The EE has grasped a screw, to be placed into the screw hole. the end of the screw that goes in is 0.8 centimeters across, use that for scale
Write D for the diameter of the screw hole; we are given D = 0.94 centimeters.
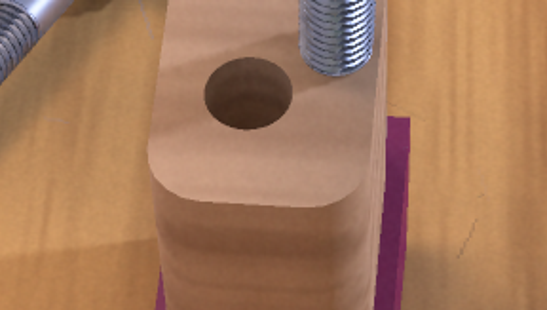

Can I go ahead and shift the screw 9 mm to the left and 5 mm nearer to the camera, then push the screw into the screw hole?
Not yet. Swing the screw's tail end 2° further from the camera, pivoting on its tip. Then make that move, and slide it straight in.
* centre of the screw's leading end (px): (336, 47)
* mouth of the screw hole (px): (248, 93)
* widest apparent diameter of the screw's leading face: 73 px
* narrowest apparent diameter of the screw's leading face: 60 px
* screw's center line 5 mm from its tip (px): (336, 19)
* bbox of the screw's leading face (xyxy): [299, 17, 372, 77]
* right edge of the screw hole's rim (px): (292, 91)
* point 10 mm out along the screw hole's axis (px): (244, 34)
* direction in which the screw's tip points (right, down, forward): [0.02, 0.44, 0.90]
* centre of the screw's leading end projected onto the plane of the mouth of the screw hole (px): (336, 49)
